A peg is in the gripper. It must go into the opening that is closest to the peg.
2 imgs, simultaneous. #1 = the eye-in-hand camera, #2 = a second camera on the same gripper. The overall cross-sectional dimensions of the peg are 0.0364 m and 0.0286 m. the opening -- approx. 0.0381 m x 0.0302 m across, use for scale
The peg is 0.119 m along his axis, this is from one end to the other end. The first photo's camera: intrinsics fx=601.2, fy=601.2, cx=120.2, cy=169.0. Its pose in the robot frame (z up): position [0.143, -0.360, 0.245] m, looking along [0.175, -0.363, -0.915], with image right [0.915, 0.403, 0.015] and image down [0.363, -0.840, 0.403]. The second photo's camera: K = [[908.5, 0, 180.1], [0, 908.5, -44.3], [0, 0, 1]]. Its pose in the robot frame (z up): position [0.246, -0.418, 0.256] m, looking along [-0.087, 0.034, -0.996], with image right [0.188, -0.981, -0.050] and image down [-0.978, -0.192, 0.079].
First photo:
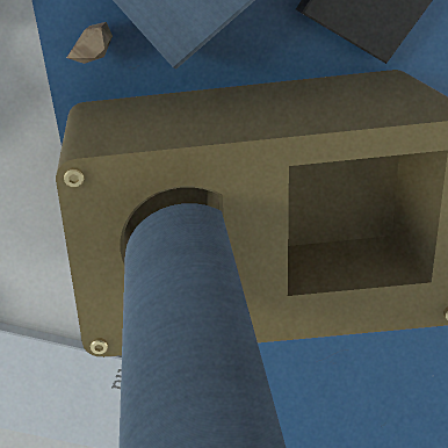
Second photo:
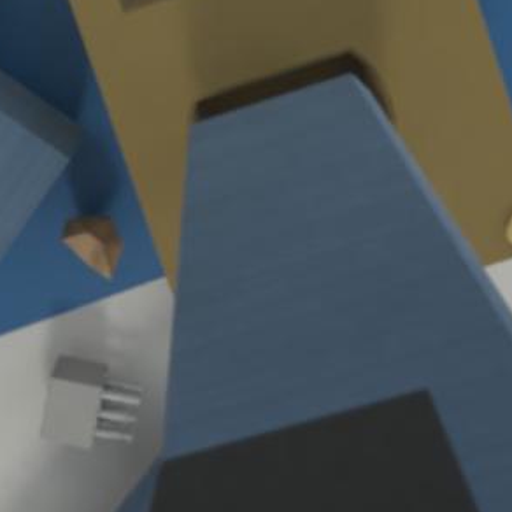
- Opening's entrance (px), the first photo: (184, 244)
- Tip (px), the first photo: (187, 258)
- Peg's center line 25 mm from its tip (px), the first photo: (195, 312)
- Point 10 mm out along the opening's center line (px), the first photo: (188, 262)
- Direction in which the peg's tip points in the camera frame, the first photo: [0.02, -0.41, 0.91]
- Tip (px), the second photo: (288, 152)
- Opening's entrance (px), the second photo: (291, 132)
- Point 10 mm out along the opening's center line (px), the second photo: (294, 147)
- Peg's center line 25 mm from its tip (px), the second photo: (301, 206)
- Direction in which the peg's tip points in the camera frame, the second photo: [0.04, -0.12, 0.99]
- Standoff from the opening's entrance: 10.4 mm
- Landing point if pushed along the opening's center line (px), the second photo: (284, 136)
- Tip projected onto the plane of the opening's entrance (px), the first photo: (183, 240)
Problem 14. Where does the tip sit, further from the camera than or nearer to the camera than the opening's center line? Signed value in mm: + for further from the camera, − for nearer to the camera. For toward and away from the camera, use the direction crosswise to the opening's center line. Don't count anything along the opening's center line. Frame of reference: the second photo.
+0.4
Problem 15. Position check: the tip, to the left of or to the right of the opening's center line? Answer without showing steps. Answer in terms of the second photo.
Left
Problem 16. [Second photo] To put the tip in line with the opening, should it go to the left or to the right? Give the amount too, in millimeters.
1.3 mm right
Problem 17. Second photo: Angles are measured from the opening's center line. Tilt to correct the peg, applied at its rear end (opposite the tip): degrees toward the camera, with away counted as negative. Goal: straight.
2°
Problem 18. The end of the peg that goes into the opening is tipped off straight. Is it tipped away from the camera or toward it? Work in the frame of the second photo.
toward
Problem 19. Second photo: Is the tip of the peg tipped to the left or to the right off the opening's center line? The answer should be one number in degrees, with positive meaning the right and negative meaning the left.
0
